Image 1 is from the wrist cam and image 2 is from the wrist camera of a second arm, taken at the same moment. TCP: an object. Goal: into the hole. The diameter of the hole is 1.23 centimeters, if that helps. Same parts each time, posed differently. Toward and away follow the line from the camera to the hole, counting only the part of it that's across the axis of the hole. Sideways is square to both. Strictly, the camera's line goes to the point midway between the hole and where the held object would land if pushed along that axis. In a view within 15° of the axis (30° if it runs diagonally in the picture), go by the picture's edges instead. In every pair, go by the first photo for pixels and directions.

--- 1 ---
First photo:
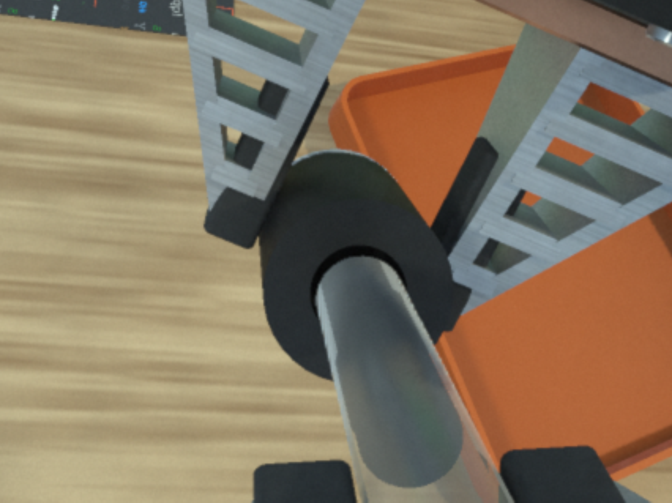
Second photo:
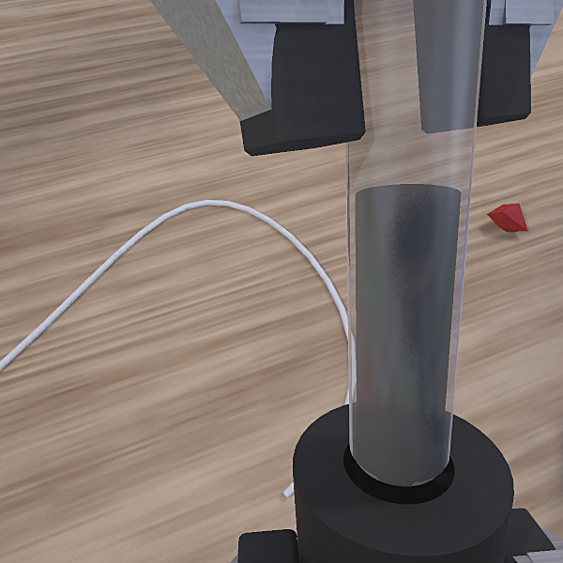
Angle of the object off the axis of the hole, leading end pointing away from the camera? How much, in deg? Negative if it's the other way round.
0
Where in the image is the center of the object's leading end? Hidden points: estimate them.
(359,296)
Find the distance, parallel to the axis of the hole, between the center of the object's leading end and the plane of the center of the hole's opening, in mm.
1.1 mm

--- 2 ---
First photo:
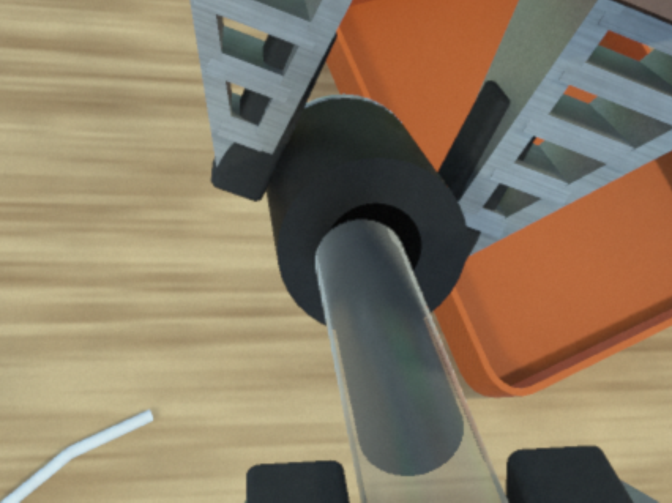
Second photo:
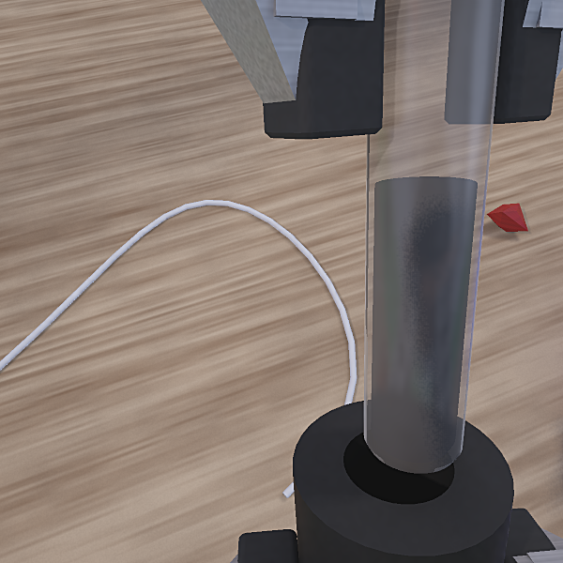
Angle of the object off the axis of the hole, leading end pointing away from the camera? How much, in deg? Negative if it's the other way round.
-1
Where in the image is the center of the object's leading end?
(358,256)
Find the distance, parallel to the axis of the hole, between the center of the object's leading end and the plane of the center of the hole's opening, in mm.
1.6 mm

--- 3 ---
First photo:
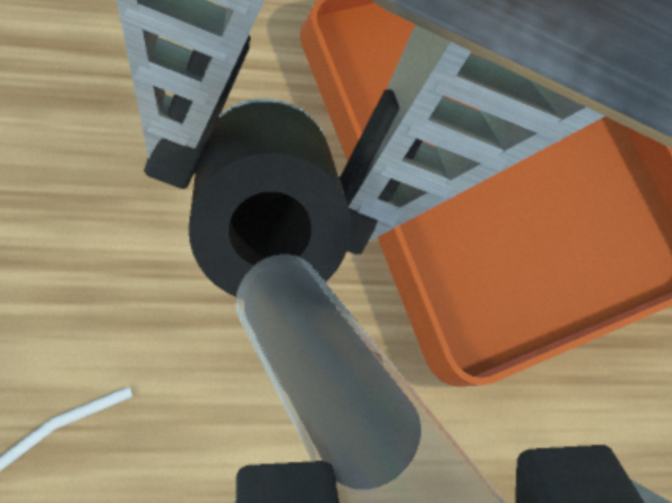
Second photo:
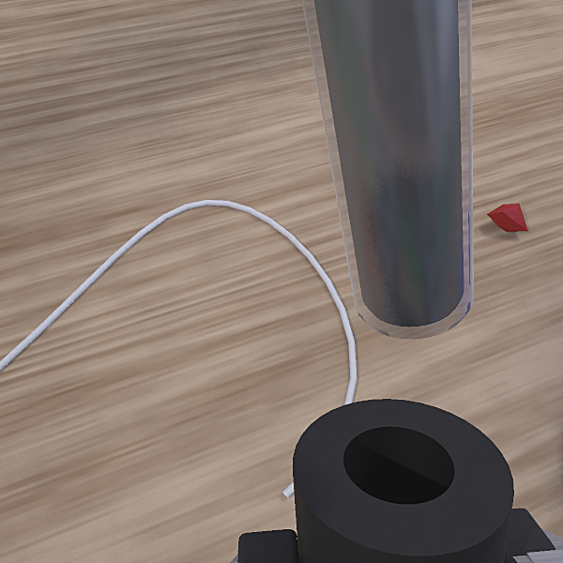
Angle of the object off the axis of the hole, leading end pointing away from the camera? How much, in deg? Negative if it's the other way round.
5
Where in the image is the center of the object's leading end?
(277,294)
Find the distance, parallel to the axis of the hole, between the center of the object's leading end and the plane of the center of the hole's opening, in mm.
20.2 mm

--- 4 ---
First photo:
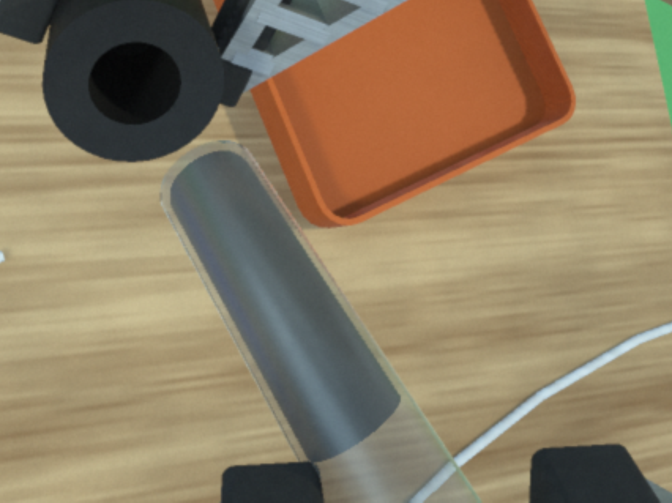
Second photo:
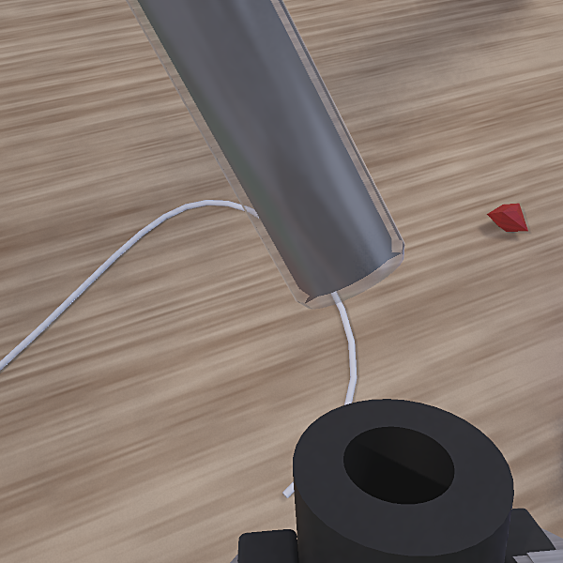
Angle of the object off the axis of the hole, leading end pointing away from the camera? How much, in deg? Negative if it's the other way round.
-21
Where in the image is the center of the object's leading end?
(203,173)
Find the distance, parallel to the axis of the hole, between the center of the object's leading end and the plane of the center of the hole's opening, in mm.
23.9 mm
